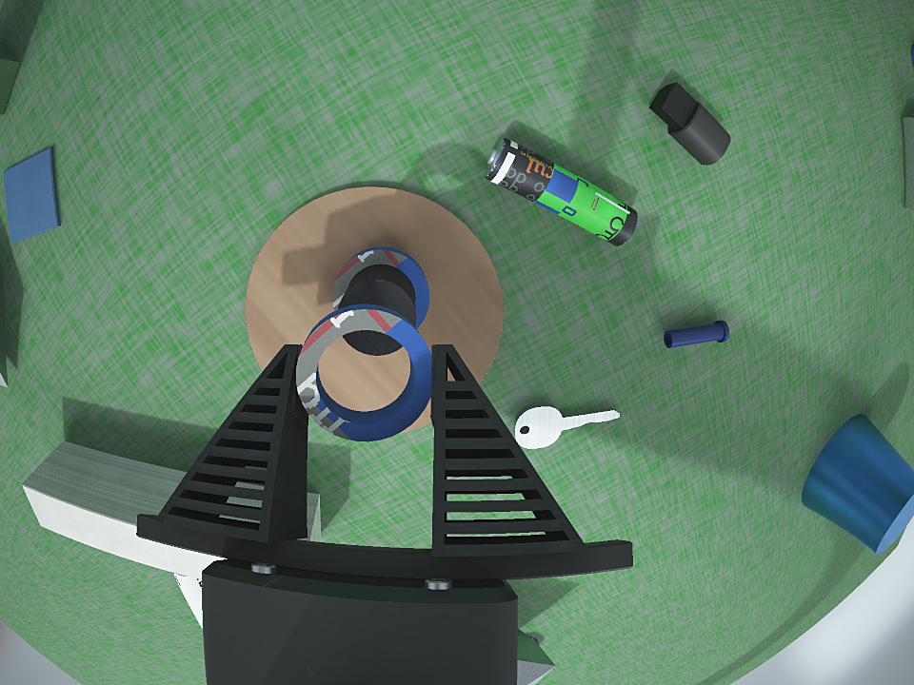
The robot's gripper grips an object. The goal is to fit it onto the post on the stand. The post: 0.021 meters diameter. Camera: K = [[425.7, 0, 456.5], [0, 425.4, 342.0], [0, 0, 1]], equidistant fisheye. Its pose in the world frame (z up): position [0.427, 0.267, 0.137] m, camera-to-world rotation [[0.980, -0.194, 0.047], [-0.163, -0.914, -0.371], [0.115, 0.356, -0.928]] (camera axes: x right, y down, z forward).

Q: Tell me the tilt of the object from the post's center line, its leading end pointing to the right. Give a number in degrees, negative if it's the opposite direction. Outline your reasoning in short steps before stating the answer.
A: Leading end at (364, 368)
10 mm back along its center line: (366, 383)
If it were straight, that would be at (360, 388)
The difference has a component of 4.3 px to the right
At about 4.78 px/mm, that's 4.3 / 4.78 = 0.9 mm
Its tail end leans asin(0.9 / 10) = 5° that way, so its leading end points to the left
=> -5
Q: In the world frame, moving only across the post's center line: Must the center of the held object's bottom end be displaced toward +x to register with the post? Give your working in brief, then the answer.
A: Move to the right ≈ 0.4 mm, along [0.91, -0.42, 0.00]
Move away from the viewer ≈ -7.0 mm, along [-0.42, -0.91, 0.00]
x: 0.4 × 0.91 + -7.0 × -0.42 = 3.3 mm
=> Yes
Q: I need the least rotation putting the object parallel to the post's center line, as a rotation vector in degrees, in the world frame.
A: [5, -8, 0]
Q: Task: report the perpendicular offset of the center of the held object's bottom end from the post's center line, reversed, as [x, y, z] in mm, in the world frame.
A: [3.2, 6.2, 0.0]
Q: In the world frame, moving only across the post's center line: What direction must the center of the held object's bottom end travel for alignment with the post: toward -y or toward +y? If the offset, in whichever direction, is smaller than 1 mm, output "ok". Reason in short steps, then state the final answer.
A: Move to the right ≈ 0.4 mm, along [0.91, -0.42, 0.00]
Move away from the viewer ≈ -7.0 mm, along [-0.42, -0.91, 0.00]
y: 0.4 × -0.42 + -7.0 × -0.91 = 6.2 mm
=> +y
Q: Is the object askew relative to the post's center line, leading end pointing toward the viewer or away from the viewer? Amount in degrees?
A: Away, 8 degrees
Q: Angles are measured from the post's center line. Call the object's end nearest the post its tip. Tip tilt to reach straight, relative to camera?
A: 8° toward the camera.
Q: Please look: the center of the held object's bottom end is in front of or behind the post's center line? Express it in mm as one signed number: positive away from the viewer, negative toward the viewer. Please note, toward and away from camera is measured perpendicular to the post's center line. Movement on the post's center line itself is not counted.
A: 7.0
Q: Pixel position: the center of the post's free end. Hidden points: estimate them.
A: (376, 318)
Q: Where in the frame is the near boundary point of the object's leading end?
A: (376, 304)
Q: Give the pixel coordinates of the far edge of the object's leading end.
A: (354, 427)
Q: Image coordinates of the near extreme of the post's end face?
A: (384, 280)
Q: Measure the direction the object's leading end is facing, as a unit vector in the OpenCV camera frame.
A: [-0.23, -0.24, 0.94]
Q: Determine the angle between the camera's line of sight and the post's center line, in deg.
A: 18 degrees
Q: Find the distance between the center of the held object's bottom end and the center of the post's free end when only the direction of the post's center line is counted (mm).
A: 16.7 mm
